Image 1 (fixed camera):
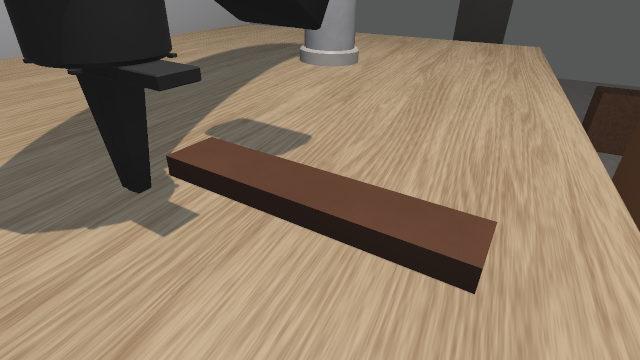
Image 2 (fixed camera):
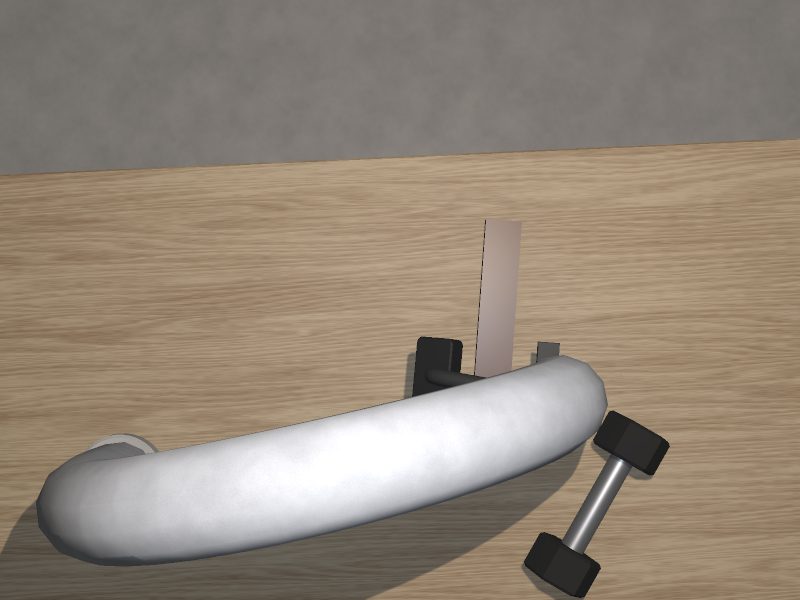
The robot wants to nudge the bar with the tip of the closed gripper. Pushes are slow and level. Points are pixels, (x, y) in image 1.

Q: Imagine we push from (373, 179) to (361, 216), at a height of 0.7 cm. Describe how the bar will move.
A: It slides, and turns clockwise by about 15° (seen from above).
